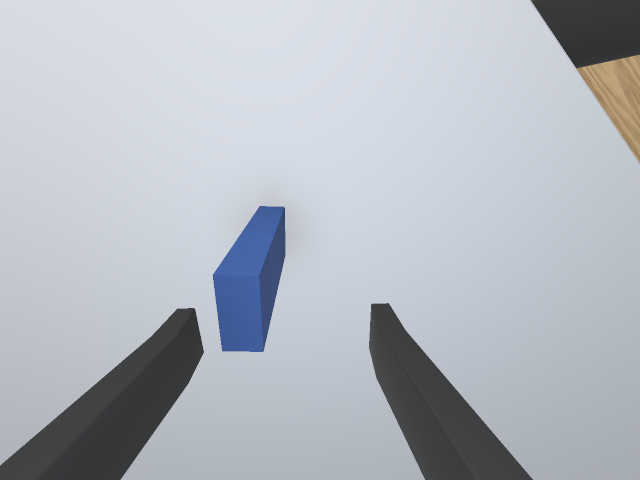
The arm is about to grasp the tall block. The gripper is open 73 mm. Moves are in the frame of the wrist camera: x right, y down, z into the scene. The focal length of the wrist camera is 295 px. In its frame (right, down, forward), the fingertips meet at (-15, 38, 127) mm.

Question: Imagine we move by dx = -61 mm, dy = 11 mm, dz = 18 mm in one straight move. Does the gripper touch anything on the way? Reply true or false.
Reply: true

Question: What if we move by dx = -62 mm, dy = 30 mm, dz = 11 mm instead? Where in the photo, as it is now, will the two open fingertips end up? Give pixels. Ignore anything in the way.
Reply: (77, 388) and (234, 383)

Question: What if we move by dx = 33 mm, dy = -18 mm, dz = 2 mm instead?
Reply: (277, 288) and (444, 284)

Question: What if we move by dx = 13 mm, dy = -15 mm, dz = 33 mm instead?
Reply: (248, 283) and (383, 280)

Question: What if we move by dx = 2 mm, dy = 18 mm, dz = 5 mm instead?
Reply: (208, 368) and (372, 363)

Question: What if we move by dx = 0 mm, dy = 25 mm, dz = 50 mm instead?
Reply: (233, 347) and (355, 344)

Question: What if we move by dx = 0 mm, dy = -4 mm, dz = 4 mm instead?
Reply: (203, 319) and (368, 315)

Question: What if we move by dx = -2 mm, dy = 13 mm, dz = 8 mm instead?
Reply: (203, 354) and (363, 350)

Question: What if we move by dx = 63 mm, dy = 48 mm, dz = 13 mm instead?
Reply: (343, 424) and (497, 420)
